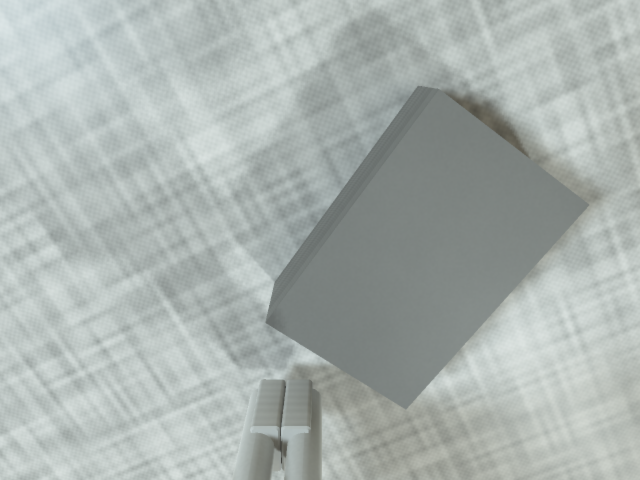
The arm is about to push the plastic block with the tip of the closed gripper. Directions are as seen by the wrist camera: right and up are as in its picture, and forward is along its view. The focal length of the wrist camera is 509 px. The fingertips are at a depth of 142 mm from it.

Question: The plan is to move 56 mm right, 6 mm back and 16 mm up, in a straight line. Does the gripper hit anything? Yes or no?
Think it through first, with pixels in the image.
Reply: Path of the gripper's tip: [286, 399] to [494, 345]
Height above the table: 12 mm to 12 mm
After 18 mm, a finger hits the plastic block at [378, 391].
Answer: Yes
